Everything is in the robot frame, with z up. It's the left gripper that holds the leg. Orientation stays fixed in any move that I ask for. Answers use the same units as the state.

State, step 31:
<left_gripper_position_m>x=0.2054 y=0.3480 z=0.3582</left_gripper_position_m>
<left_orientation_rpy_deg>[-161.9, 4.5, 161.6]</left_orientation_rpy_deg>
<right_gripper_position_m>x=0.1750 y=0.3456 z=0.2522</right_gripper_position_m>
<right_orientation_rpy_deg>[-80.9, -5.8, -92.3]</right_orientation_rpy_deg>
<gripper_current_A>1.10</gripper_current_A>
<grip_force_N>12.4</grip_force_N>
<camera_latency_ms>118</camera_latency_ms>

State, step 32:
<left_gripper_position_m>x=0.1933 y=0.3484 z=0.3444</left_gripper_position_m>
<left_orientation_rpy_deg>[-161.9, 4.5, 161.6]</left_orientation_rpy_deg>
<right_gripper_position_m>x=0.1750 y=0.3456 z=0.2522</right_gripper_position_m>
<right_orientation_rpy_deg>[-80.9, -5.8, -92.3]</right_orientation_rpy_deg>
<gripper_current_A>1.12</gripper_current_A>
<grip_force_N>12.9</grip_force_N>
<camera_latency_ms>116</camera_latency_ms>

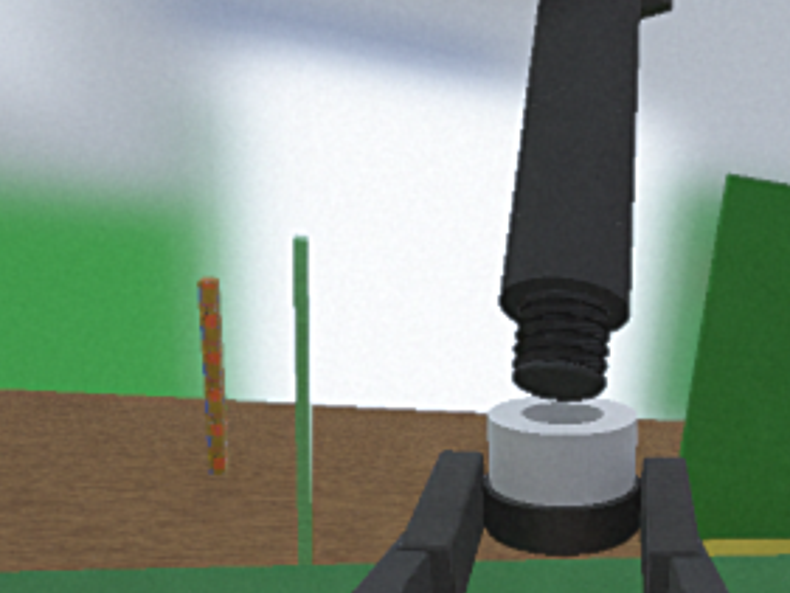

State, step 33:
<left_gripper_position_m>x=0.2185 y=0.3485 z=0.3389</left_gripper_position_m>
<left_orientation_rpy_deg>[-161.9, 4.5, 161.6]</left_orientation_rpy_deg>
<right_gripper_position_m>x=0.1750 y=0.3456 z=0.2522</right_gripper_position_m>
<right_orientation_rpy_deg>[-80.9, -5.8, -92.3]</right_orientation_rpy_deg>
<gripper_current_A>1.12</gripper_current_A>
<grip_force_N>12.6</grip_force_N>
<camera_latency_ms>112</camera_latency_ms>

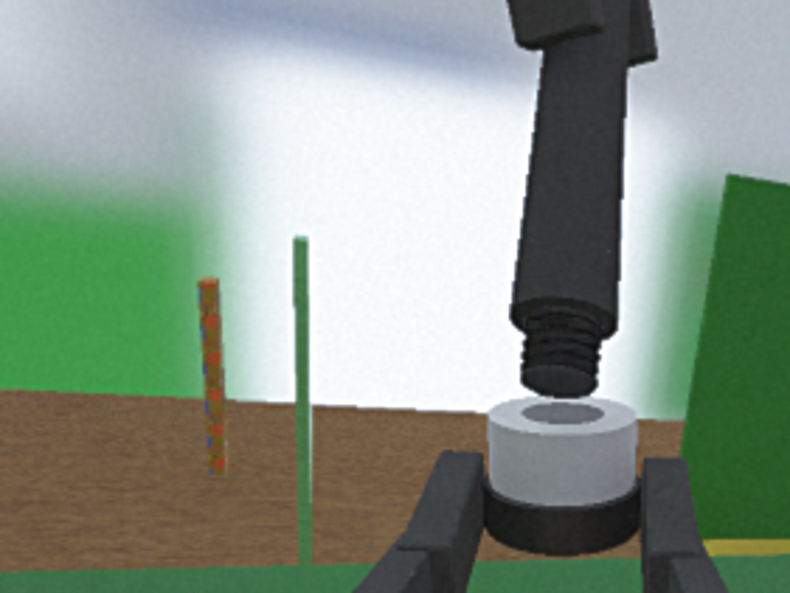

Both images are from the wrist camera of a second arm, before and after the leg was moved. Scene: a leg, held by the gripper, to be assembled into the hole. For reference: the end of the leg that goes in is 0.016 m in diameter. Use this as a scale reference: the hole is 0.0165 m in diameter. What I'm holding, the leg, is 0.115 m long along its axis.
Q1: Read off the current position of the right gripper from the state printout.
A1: x=0.1750 y=0.3456 z=0.2522
